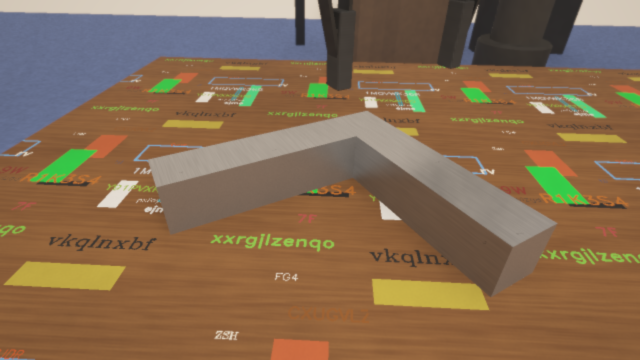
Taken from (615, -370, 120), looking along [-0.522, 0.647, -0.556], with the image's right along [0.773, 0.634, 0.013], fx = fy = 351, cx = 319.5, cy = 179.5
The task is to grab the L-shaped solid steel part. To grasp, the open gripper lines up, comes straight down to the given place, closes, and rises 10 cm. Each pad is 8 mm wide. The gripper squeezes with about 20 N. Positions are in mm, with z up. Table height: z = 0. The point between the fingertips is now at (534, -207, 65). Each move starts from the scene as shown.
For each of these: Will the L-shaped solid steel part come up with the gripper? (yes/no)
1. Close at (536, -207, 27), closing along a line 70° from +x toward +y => no
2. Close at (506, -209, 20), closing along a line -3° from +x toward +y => no
